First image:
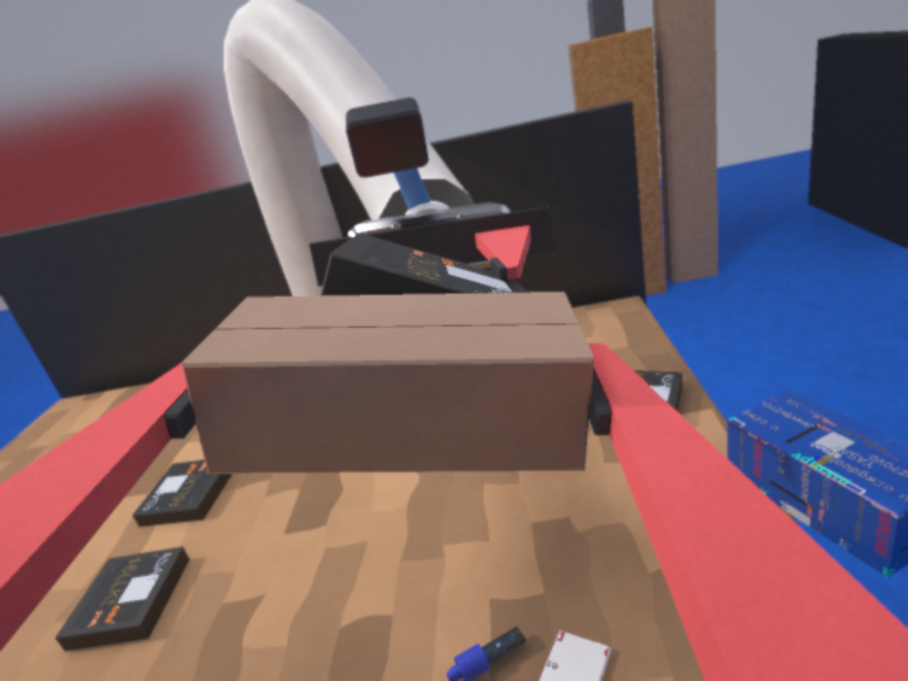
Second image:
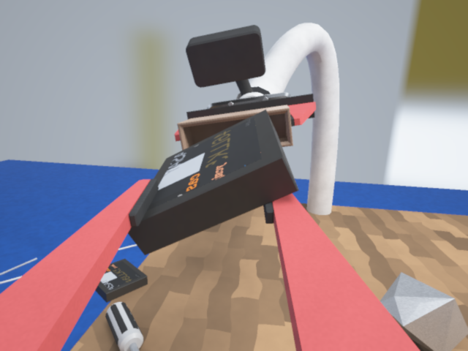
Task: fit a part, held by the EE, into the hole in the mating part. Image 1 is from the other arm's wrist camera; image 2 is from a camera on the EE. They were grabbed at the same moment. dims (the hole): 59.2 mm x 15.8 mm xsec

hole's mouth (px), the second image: (234, 134)
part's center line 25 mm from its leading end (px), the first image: (433, 291)

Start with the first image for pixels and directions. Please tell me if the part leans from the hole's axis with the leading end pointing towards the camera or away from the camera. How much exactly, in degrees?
10° towards

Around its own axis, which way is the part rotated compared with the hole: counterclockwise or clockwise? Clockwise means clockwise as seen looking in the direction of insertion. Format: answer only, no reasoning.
counterclockwise
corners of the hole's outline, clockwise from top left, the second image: (182, 127), (285, 113), (287, 141), (187, 154)
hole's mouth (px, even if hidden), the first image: (407, 341)
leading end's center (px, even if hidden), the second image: (220, 145)
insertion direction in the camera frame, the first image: [-0.02, 0.41, -0.91]

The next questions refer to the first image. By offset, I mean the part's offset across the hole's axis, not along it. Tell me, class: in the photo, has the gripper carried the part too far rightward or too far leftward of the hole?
It has carried it too far rightward.

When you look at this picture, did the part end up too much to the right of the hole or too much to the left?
right
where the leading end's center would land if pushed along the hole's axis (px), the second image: (226, 138)
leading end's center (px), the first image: (435, 309)
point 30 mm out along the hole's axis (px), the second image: (226, 143)

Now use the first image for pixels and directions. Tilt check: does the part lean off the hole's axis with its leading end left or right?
right

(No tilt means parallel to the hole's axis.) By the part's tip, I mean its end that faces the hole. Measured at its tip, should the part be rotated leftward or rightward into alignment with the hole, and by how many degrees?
Leftward, 2°
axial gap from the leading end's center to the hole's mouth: 2.27 cm
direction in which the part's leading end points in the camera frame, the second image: [0.02, -0.41, 0.91]
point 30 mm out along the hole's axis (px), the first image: (418, 293)
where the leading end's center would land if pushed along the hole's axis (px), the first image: (430, 348)
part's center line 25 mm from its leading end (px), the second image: (216, 163)

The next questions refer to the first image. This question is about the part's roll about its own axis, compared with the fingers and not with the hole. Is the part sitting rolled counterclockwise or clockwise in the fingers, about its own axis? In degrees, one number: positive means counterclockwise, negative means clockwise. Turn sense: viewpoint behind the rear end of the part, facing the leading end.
25

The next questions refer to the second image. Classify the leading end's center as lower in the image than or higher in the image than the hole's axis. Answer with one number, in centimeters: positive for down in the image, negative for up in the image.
0.22
